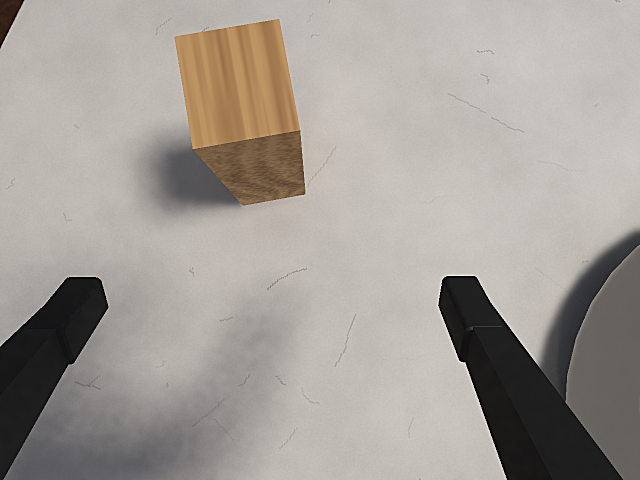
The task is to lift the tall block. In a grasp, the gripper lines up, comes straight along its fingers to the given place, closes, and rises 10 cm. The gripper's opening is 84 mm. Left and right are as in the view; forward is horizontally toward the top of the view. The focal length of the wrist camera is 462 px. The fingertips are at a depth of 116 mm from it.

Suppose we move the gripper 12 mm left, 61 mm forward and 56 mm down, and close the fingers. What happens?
It's held firmly, and lifts cleanly.
